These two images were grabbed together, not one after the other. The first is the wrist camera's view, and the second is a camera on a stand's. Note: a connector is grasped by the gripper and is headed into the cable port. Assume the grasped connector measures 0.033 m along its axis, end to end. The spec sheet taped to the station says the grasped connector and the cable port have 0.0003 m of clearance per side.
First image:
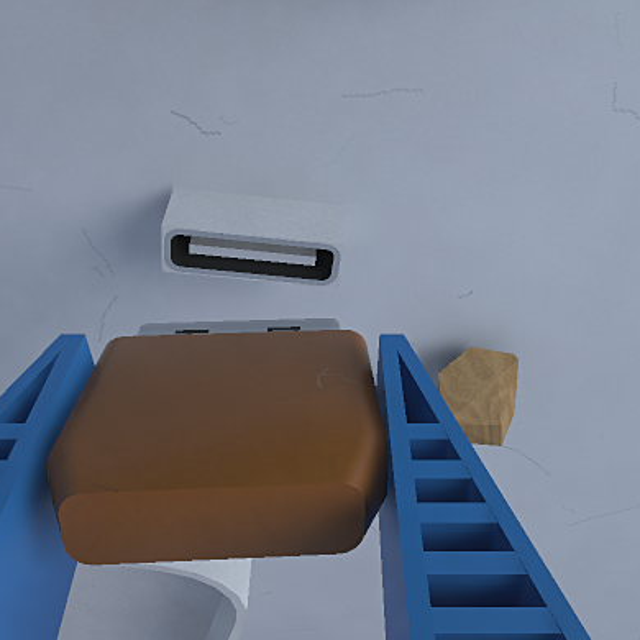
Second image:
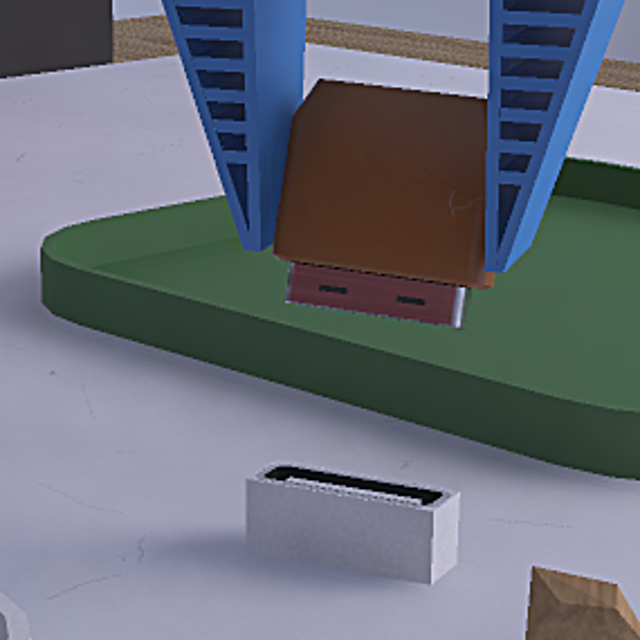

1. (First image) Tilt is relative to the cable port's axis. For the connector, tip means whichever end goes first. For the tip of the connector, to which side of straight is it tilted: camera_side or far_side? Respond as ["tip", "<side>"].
["tip", "far_side"]
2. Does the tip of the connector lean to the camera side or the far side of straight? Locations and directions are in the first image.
It leans to the far side, by 17°.
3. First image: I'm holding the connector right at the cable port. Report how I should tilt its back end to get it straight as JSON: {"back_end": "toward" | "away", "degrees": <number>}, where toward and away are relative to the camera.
{"back_end": "away", "degrees": 17}
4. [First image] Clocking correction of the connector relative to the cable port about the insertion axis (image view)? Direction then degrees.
CW 7 deg
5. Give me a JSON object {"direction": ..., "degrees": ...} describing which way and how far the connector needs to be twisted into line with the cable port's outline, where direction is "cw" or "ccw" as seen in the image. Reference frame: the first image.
{"direction": "cw", "degrees": 7}
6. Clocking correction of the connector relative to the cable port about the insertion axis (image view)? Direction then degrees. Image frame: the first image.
CW 7 deg
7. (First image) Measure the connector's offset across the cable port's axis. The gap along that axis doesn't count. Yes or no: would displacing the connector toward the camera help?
No
